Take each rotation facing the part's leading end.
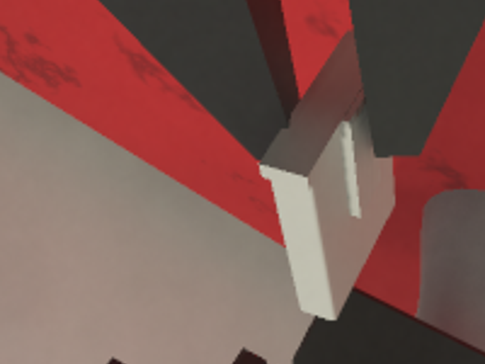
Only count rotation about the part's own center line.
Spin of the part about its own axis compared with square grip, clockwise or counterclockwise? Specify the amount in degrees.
Counterclockwise, 21 deg
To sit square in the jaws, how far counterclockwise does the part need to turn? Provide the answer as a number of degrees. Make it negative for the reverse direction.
-21
